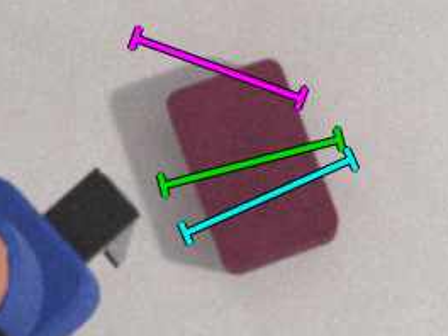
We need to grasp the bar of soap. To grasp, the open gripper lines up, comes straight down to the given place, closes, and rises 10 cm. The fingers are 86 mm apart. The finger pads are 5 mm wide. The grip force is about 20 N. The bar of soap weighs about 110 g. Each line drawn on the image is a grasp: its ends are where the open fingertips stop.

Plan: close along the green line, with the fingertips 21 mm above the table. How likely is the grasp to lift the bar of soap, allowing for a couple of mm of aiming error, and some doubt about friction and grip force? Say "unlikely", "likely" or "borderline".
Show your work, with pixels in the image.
Open fingertips: (163, 185) and (339, 139)
Way in: clear.
The fingers overlap it by 6 mm from their tips.
Width at the pads: 58 mm
Once gripped, the pads press on it about 5° from head-on.
Weight: about 110 g
Center of mass: (252, 167), 1 mm horizontally from the middle of where it's gripped
The pads can hold that.
Answer: likely
